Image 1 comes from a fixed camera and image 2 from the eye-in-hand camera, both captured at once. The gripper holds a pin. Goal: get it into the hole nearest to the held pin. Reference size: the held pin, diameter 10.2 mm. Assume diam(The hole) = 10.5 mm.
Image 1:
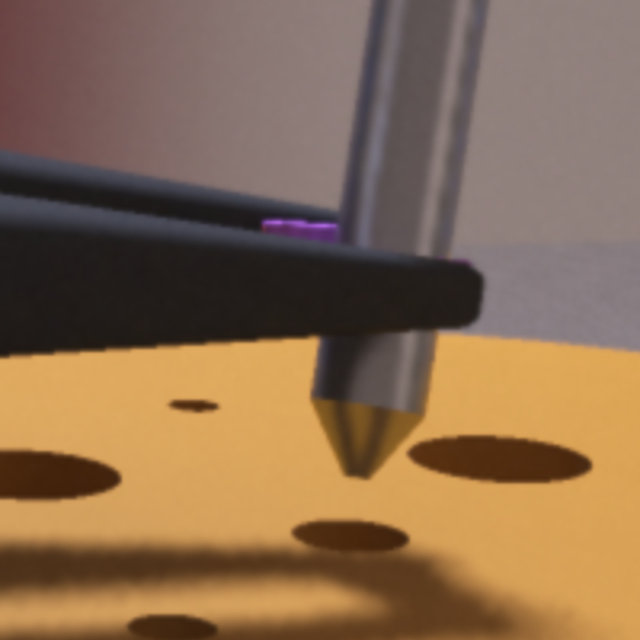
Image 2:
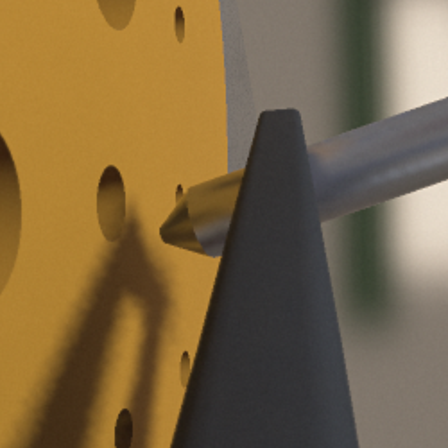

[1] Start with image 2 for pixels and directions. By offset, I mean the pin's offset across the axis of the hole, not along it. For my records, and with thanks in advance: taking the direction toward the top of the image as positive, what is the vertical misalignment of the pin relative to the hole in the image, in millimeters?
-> -4.3 mm
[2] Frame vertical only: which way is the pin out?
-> Toward the bottom
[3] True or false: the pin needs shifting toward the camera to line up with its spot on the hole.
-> True
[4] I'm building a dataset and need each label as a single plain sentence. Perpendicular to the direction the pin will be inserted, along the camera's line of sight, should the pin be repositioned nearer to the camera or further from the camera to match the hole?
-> It should be repositioned nearer to the camera.
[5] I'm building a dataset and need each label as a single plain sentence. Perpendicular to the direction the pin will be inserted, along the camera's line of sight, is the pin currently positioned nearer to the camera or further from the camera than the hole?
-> It is positioned further from the camera.
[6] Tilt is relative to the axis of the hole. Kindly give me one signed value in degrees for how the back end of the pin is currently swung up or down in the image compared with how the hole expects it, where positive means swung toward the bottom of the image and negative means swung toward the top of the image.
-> -18°
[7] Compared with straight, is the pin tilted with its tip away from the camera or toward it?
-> It's tilted with its tip away from the camera.
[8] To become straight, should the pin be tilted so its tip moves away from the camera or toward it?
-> It should be tilted so its tip moves toward the camera.
